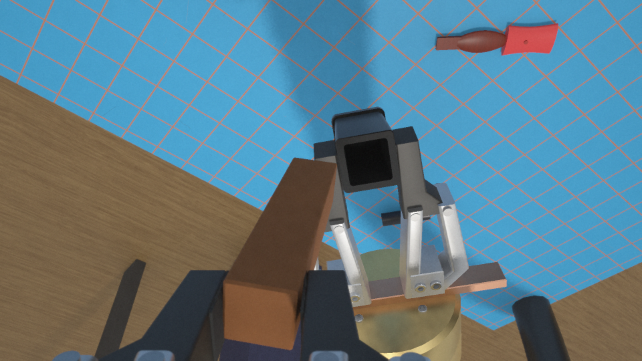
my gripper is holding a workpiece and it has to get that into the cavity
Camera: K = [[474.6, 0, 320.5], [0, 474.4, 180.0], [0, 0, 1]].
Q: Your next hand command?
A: Tilt the workpiece's rear end 7° right and 4° to the near side, pivoting on its leading end. Roll it 16° counterclockwise, as seen from its rear end. Move the workpiece 22.9 mm right and 1.4 mm to the near side. Then slide it straight in.
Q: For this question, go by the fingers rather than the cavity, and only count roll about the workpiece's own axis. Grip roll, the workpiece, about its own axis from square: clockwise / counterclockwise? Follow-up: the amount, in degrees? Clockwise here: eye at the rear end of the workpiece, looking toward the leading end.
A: 6° clockwise
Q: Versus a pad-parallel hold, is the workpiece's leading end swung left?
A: no
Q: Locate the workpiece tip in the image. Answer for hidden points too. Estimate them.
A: (313, 180)
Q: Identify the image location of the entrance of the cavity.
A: (368, 162)
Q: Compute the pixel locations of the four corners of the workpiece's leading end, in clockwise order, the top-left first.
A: (294, 158), (335, 164), (331, 201), (291, 195)
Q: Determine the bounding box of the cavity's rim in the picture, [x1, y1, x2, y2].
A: [343, 137, 393, 186]
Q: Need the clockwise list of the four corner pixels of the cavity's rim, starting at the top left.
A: (343, 145), (387, 137), (393, 179), (350, 186)
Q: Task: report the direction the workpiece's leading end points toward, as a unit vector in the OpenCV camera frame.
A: [0.14, -0.38, 0.91]
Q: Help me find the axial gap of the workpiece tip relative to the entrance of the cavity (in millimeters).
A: 13.5
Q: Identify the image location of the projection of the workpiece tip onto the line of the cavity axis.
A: (371, 171)
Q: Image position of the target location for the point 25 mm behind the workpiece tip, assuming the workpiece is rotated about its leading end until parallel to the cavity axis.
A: (310, 202)
